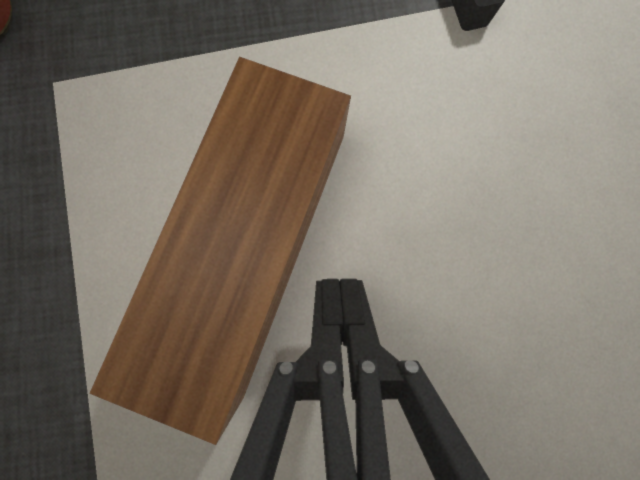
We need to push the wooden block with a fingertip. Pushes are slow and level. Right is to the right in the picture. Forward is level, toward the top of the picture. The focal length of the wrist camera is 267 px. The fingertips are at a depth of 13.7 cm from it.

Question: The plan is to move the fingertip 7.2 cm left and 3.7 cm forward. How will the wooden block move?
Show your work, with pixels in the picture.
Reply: The push goes from (338, 290) to (202, 219).
In the picture, it goes mostly left.
The center of mass is at (241, 240). Projected to the push's height, it's at (237, 238).
The push's line passes through the center of mass.
Pushing left, through the center of mass, slides it with almost no turn.
Answer: It slides along with almost no turn.

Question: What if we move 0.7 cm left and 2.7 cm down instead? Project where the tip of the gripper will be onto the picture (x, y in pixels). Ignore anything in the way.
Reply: (324, 286)
